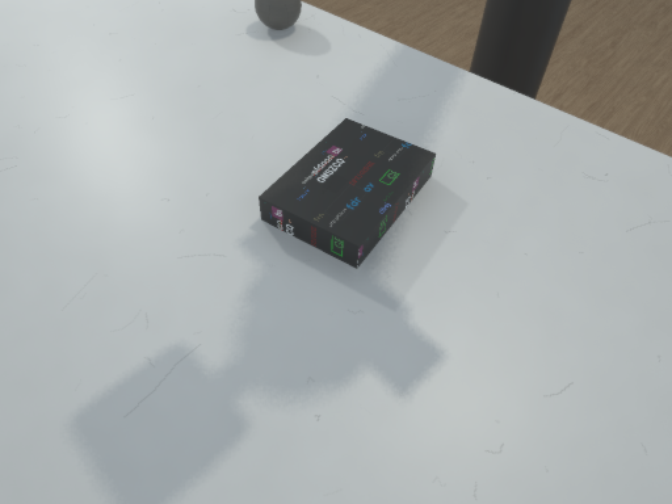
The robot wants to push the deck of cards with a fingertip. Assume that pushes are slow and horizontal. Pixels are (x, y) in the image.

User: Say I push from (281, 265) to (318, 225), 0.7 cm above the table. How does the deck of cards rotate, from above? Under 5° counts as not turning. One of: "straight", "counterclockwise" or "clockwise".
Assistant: straight
